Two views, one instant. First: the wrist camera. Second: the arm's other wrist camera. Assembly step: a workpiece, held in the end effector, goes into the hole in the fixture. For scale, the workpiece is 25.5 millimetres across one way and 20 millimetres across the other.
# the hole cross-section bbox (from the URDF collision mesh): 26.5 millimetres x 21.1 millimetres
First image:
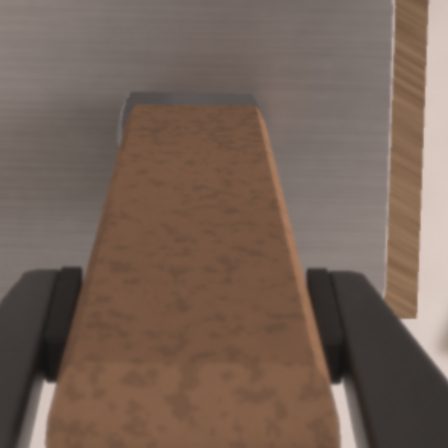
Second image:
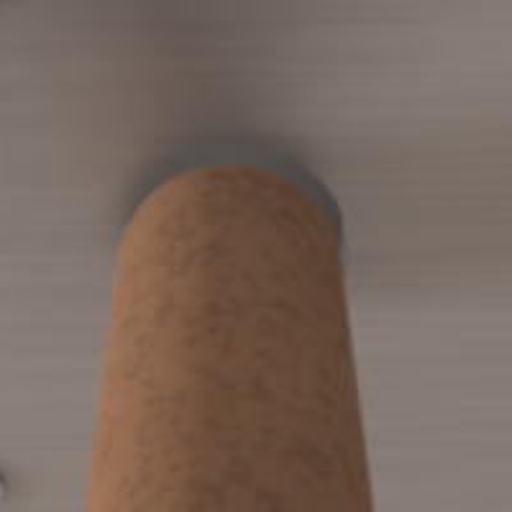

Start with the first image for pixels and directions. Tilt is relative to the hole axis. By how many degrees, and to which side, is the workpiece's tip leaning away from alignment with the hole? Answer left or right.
3 degrees, left
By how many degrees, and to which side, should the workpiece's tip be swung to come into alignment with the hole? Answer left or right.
3 degrees, right
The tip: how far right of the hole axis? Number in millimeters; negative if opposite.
1.1
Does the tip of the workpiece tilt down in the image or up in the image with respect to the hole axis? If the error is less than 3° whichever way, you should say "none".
none
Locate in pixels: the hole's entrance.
(191,135)
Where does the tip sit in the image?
(195,146)
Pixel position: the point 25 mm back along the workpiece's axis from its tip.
(195,187)
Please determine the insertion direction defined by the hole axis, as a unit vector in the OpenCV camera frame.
[0.05, -0.14, 0.99]
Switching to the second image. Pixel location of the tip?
(229,271)
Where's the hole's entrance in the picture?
(236,254)
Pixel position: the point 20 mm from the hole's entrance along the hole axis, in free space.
(247,333)
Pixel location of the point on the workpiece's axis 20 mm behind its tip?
(229,354)
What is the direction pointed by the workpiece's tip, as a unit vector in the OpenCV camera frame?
[0.05, -0.18, 0.98]
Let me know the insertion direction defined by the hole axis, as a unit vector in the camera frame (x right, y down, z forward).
[-0.01, -0.17, 0.98]
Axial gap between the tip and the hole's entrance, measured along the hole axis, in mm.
5.6 mm
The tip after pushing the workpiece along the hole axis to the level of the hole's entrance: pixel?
(226,250)
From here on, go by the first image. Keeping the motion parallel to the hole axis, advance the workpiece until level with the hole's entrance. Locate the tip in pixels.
(197,138)
